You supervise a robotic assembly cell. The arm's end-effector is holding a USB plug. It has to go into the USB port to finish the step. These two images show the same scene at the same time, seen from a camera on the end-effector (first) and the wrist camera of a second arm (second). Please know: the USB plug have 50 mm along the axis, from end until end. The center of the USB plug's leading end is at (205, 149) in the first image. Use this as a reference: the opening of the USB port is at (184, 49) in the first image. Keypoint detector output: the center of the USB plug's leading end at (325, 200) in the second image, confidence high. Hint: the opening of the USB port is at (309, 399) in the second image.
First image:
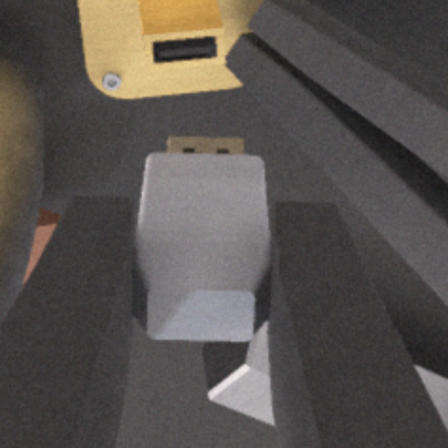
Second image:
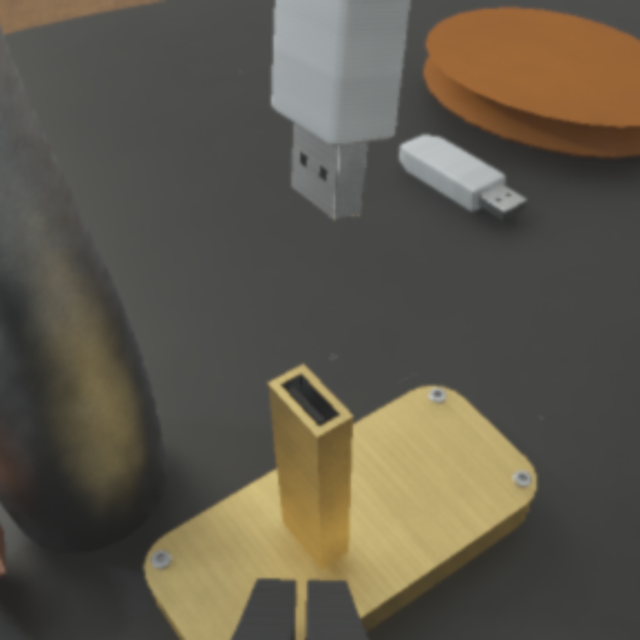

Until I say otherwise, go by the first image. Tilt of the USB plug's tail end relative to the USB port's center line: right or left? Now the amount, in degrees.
5° left
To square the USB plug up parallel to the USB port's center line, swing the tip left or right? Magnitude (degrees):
5° left
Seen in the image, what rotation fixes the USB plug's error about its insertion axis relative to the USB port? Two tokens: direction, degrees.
anticlockwise 5
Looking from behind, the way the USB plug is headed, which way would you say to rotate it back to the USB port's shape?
Counterclockwise.
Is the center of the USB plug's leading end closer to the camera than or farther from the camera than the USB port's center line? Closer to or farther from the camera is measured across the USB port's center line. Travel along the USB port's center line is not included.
Closer
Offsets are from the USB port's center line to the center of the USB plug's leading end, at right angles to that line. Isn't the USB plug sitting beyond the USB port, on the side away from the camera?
No
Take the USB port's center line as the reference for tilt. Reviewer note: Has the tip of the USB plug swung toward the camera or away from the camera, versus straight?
The tip has swung 10° away from the camera.
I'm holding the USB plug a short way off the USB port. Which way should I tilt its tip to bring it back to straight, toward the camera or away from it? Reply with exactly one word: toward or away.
toward
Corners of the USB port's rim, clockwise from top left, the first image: (151, 41), (216, 35), (217, 57), (153, 64)
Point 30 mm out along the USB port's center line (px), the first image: (200, 132)
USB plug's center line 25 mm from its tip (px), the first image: (203, 220)
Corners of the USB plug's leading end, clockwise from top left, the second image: (290, 187), (317, 182), (361, 215), (333, 221)
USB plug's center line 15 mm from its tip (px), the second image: (332, 101)
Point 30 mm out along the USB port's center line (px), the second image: (305, 269)
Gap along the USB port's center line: 41.2 mm
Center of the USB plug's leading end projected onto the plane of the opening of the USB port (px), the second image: (327, 390)
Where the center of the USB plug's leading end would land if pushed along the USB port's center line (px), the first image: (183, 32)
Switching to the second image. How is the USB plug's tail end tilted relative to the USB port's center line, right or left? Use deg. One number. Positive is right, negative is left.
4
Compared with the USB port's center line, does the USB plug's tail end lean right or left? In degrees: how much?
4° right
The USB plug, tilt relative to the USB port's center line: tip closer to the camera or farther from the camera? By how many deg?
10° closer
